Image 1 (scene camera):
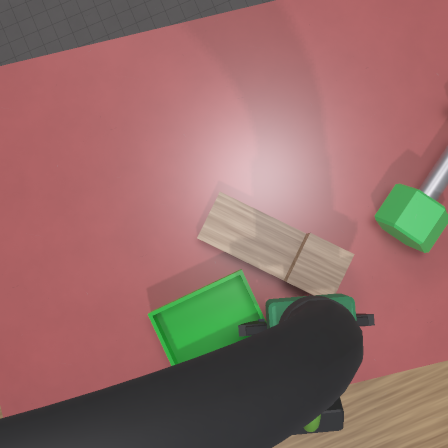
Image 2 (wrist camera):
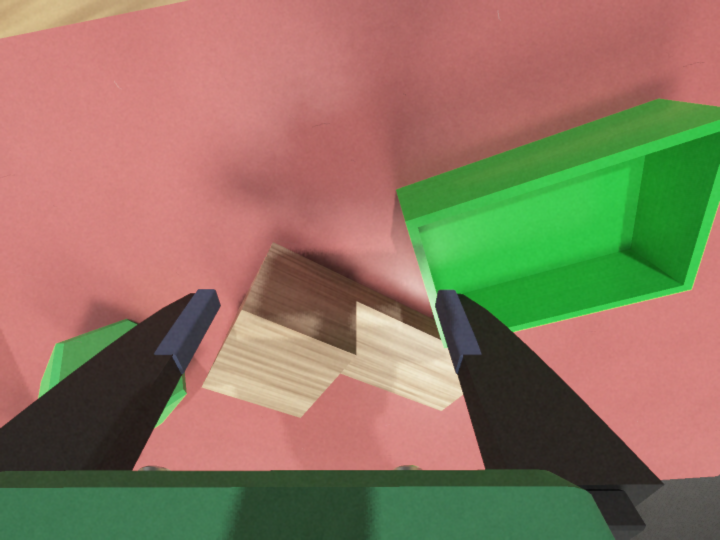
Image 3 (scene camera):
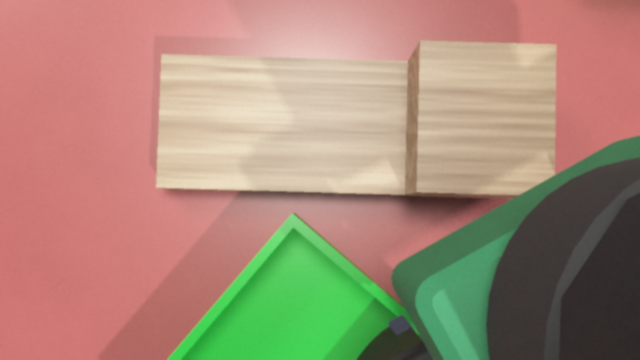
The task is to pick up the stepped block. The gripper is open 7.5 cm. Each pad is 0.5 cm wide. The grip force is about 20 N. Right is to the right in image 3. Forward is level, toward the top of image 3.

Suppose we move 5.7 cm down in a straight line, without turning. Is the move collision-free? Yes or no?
No
